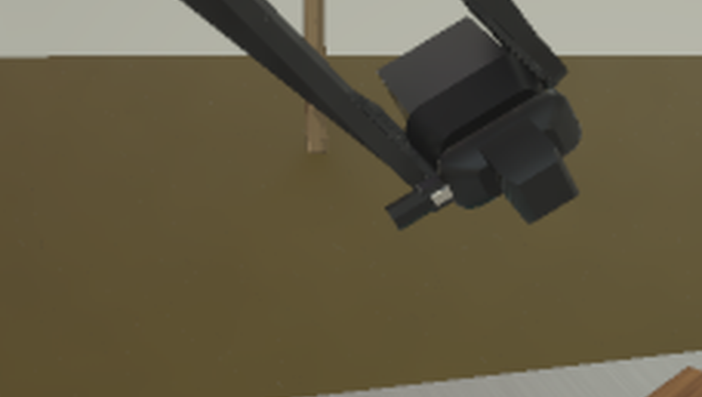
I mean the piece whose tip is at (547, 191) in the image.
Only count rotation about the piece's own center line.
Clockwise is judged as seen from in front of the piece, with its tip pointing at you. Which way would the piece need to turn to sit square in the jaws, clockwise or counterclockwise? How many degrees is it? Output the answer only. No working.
Counterclockwise, 15.4°
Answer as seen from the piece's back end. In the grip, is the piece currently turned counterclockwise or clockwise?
Counterclockwise
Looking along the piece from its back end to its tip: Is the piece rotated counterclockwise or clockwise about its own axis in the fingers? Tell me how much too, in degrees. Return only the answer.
Counterclockwise, 15.4°
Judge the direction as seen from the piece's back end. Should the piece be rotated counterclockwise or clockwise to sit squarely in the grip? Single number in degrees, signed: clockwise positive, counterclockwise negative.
15.4
